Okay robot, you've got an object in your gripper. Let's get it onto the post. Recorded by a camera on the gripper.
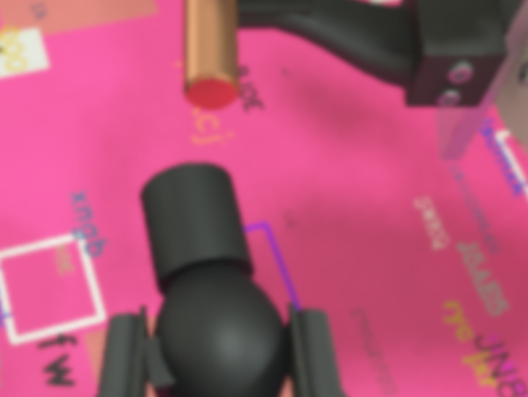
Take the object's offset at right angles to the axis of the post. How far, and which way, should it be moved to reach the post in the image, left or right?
4.8 mm right
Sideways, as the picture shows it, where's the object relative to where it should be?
Too far left
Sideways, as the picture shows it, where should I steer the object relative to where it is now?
Further right
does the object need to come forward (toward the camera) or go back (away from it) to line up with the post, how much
forward, 6.1 mm
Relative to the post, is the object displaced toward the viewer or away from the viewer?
Away from the viewer
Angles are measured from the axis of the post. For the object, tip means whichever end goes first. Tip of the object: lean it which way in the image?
Right
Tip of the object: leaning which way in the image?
Left
